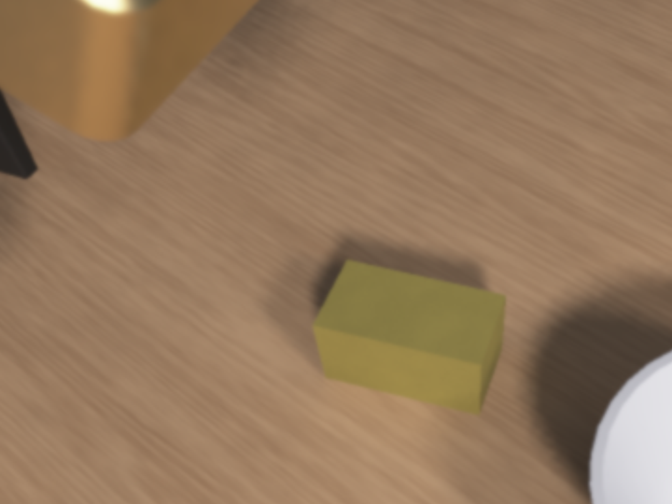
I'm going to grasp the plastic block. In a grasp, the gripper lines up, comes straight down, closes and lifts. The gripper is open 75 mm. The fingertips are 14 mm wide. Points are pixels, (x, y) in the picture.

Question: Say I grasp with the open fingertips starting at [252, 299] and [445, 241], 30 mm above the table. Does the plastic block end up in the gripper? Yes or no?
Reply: No
